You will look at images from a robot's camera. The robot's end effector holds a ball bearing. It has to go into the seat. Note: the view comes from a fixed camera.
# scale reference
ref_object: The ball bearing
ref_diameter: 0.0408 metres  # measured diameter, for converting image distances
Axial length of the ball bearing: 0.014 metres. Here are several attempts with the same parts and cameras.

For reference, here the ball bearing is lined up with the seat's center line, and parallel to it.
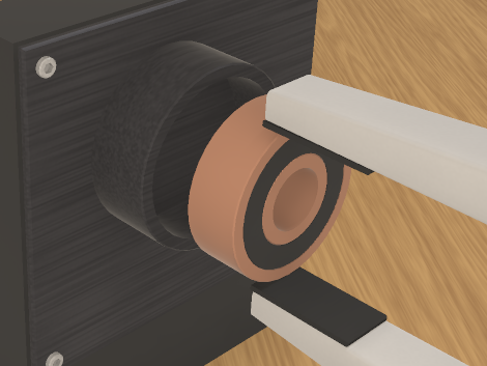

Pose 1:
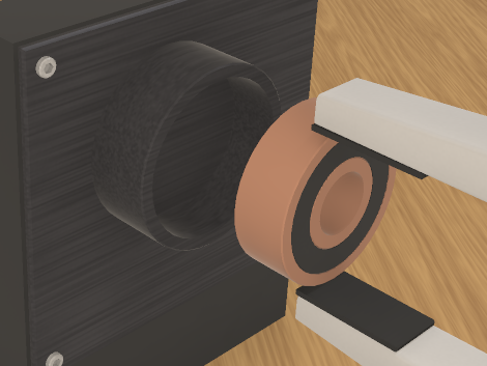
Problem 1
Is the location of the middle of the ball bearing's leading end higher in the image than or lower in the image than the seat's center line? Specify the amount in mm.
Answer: higher, 3.9 mm

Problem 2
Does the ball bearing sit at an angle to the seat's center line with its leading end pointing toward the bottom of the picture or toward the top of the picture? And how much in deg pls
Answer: 0 degrees
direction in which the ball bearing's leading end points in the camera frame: [-0.69, -0.35, 0.64]

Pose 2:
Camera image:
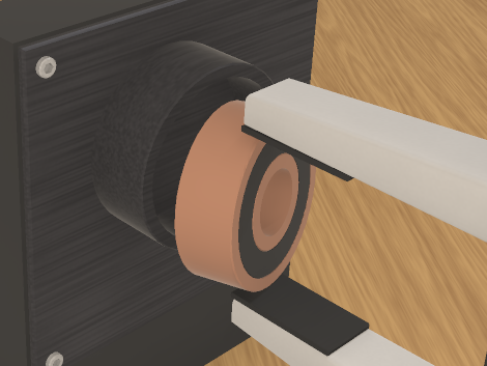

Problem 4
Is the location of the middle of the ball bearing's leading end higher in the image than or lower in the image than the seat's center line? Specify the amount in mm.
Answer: lower, 5.3 mm

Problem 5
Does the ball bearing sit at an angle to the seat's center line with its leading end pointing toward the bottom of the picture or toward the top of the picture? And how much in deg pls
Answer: down, 12 degrees
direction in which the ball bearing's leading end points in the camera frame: [-0.84, -0.20, 0.50]

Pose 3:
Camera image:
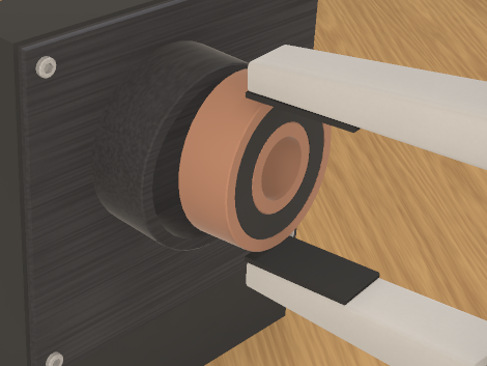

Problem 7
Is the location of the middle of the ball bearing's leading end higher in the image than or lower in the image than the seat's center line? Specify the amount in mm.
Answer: higher, 3.7 mm

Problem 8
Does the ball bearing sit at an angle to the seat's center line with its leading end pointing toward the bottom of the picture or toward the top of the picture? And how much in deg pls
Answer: down, 5 degrees
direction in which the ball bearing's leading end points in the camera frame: [-0.75, -0.27, 0.61]

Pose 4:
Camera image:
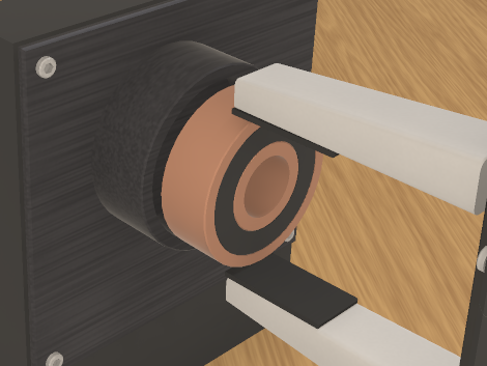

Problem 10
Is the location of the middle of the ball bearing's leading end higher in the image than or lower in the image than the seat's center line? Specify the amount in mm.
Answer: lower, 0.3 mm

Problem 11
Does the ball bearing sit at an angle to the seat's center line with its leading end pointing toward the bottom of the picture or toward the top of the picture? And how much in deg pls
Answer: 0 degrees
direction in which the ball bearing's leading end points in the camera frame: [-0.69, -0.35, 0.64]

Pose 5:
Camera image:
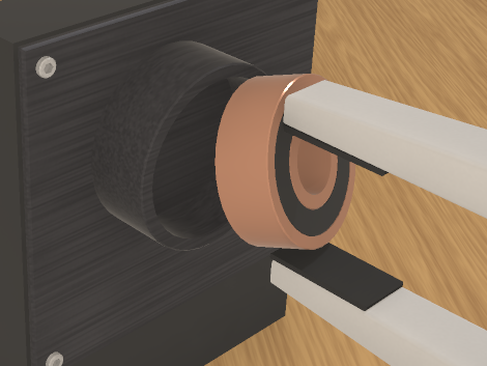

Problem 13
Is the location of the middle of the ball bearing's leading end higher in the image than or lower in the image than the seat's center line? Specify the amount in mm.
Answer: higher, 4.7 mm

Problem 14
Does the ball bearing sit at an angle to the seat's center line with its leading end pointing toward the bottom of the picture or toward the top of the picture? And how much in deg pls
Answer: down, 22 degrees
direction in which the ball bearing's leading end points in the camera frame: [-0.79, 0.02, 0.61]

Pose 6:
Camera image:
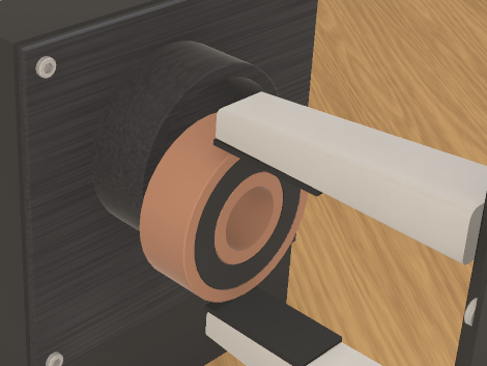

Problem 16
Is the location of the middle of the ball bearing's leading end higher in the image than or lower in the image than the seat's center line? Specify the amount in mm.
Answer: lower, 8.5 mm

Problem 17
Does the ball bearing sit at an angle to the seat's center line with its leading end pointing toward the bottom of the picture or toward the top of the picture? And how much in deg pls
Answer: 0 degrees
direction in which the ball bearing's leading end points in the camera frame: [-0.69, -0.35, 0.64]

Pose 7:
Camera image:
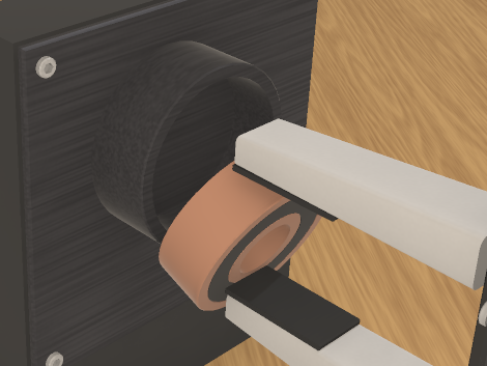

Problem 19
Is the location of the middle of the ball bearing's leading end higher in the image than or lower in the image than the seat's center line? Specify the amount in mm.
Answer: lower, 9.1 mm

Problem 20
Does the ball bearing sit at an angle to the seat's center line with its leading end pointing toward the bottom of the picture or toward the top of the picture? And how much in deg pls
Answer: up, 17 degrees
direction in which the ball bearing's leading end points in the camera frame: [-0.63, -0.65, 0.42]
